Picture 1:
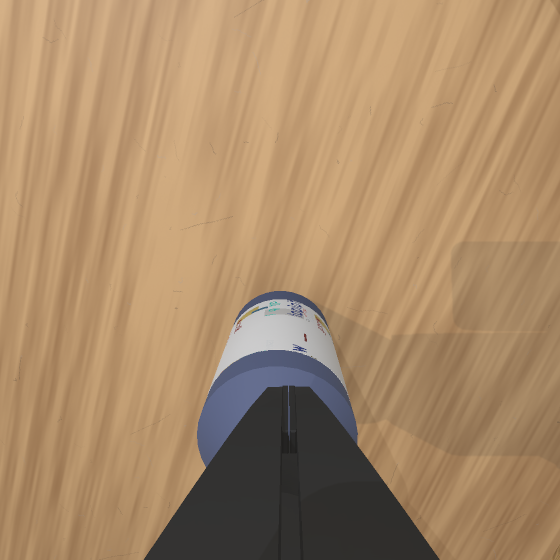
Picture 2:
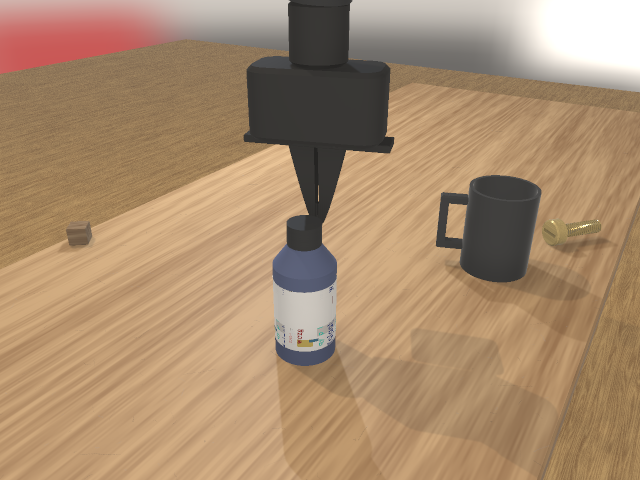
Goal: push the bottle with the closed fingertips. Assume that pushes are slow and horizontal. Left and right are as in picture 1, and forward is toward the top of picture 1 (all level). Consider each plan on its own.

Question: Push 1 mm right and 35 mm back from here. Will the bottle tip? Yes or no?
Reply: Yes

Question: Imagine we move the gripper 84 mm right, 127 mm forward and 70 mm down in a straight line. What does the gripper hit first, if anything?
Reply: Nothing

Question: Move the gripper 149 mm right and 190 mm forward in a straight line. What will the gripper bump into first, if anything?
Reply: Nothing
